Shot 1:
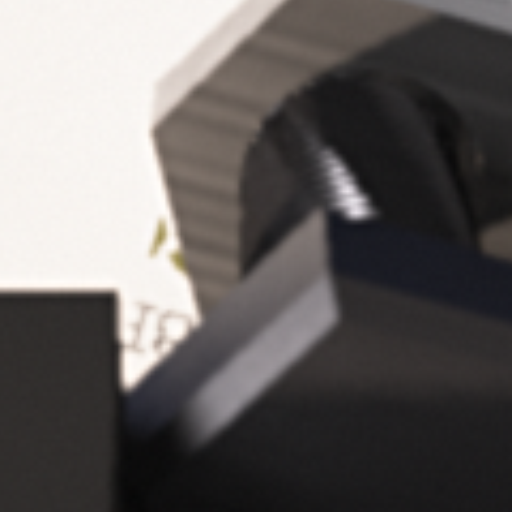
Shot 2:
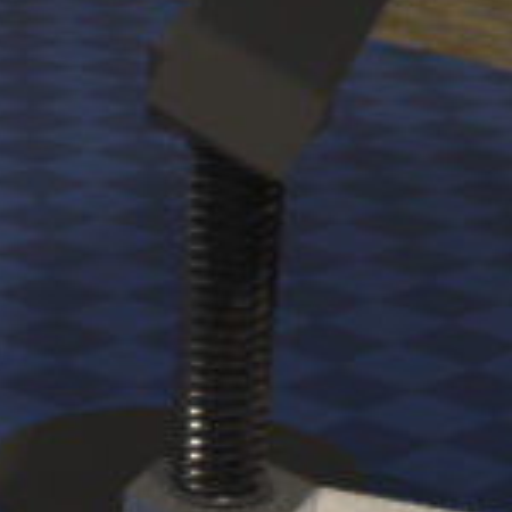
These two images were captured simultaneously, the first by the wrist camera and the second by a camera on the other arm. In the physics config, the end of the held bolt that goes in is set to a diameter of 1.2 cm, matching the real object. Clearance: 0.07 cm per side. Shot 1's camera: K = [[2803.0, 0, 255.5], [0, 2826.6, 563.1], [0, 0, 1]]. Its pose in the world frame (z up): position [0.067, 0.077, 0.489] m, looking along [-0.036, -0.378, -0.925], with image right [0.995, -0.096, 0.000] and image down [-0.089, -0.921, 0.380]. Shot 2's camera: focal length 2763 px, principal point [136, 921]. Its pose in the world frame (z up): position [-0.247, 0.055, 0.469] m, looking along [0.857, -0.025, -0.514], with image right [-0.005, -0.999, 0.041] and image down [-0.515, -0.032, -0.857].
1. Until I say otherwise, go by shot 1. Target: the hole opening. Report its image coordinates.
[362, 191]
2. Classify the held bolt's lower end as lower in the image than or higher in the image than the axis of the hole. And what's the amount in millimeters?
Higher, 1 mm
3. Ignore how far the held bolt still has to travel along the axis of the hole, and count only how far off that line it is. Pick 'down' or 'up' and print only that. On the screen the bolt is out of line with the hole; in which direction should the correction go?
down
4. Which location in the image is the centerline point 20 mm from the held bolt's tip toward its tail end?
[363, 287]
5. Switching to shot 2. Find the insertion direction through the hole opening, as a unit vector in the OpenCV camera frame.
[-0.04, 0.86, 0.51]
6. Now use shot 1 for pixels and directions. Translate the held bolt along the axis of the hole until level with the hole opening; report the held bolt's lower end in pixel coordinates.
[350, 178]
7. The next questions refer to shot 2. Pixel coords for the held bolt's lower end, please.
[216, 489]
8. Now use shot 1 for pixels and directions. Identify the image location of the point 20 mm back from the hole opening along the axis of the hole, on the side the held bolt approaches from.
[377, 300]
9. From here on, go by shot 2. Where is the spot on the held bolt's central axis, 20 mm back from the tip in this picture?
[225, 330]
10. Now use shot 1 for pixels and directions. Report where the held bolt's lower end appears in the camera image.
[350, 179]
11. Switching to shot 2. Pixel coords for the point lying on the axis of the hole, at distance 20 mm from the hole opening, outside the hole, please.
[232, 330]
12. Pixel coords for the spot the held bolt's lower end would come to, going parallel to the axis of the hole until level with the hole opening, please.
[216, 490]
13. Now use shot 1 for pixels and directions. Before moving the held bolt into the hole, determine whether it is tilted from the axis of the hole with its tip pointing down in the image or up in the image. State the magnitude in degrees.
0°
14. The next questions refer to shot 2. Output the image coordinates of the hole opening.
[222, 488]
